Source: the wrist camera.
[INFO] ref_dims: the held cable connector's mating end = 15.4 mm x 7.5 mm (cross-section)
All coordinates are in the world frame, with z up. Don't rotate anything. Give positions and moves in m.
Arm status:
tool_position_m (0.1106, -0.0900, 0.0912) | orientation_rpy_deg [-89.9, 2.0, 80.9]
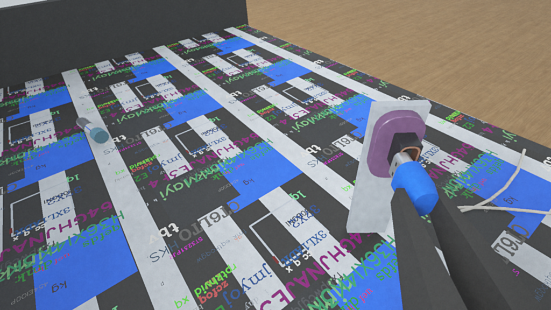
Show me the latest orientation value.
[-89.9, 2.0, 80.9]
